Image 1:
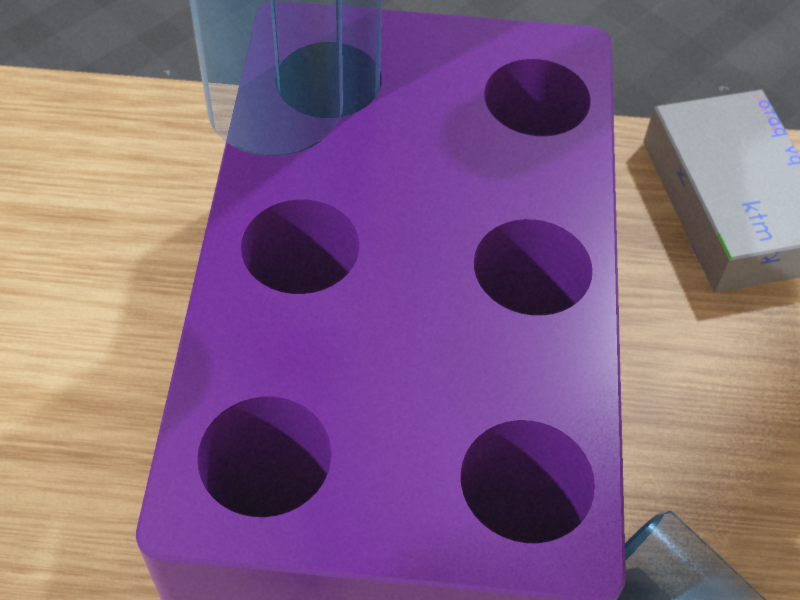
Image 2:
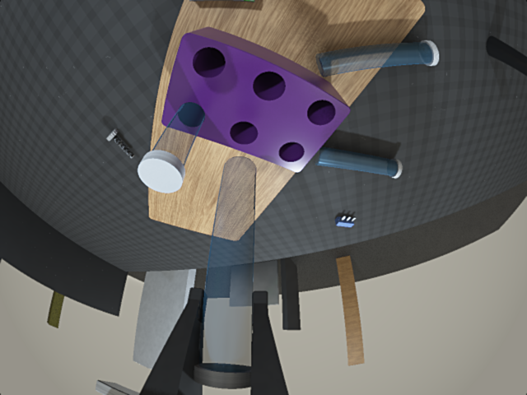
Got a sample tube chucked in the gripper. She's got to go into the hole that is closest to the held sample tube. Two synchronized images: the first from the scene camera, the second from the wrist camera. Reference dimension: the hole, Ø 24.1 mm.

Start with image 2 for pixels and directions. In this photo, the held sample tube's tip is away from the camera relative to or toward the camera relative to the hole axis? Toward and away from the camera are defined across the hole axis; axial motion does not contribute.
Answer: away
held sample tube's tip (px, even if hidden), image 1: (275, 108)
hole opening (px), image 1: (300, 245)
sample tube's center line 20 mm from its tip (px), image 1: (267, 20)
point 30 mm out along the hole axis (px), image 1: (293, 146)
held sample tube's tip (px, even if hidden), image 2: (240, 167)
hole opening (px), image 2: (243, 133)
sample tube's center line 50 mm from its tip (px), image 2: (233, 229)
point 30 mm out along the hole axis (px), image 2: (240, 155)
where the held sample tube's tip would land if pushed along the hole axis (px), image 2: (244, 136)
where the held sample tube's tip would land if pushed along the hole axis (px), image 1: (287, 249)

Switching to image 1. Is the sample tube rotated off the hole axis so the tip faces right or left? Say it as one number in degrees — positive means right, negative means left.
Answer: 0.0

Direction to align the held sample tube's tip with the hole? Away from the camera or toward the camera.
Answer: away
